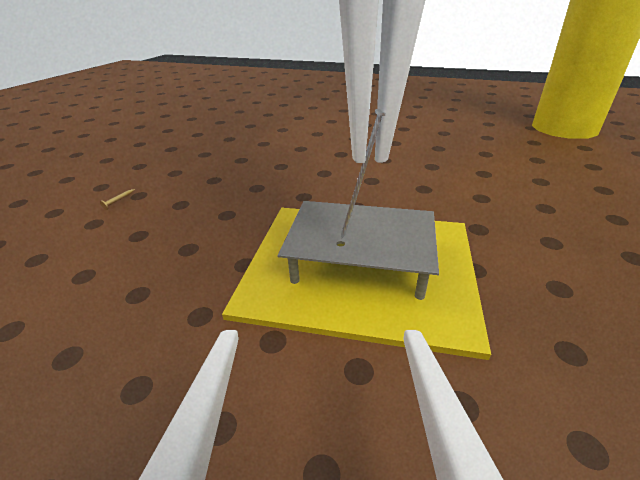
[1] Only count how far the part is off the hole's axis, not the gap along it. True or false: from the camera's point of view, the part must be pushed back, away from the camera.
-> True
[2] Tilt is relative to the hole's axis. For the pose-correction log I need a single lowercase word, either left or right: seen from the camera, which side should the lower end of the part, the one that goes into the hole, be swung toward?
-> right
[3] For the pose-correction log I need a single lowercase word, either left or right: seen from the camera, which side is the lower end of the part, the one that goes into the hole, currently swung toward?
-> left
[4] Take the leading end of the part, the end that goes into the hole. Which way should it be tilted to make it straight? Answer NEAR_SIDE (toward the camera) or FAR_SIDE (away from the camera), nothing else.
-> FAR_SIDE
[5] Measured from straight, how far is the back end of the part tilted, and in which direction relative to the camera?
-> 2°, away from the camera
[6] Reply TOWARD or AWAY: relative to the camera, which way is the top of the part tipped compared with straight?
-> AWAY
